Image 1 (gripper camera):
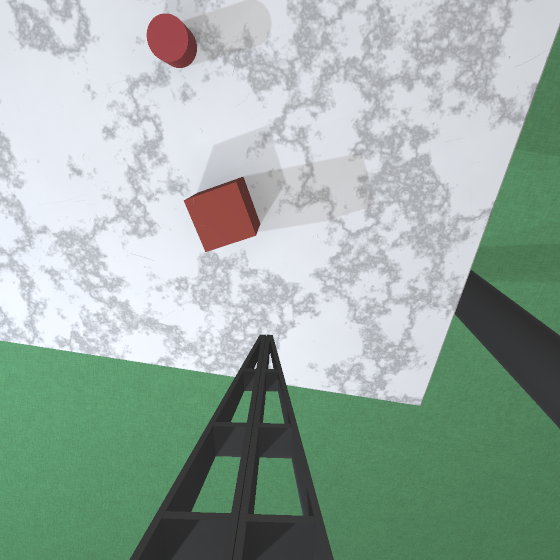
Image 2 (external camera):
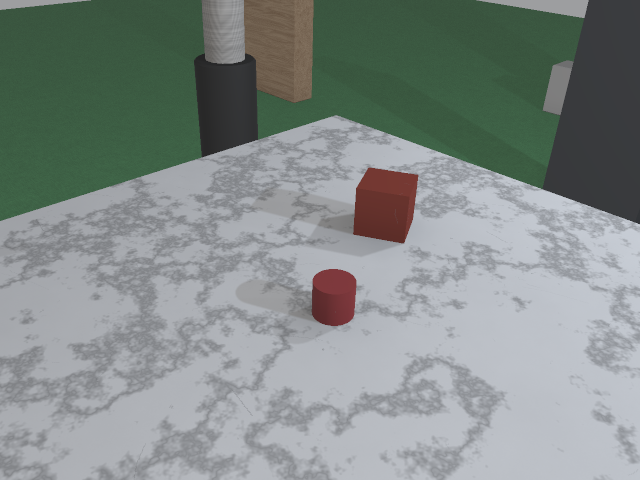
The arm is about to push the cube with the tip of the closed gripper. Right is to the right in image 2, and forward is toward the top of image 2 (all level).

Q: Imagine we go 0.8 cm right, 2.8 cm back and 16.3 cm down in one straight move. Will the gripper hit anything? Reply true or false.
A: true
